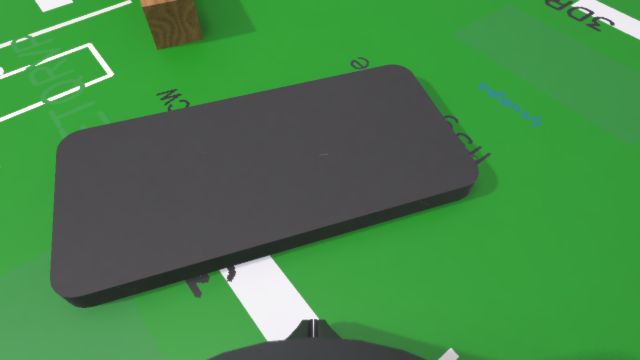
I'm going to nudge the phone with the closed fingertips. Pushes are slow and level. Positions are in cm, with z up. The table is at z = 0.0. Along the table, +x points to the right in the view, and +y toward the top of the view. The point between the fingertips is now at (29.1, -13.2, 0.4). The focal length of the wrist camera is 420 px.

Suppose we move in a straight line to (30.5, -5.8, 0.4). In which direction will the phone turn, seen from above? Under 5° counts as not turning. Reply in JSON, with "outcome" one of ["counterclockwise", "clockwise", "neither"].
{"outcome": "counterclockwise"}

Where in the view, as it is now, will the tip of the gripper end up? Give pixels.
(353, 135)

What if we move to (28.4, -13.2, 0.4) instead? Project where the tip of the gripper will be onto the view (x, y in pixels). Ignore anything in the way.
(289, 331)

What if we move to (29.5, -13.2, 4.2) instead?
(333, 276)

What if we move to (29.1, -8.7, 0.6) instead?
(314, 195)
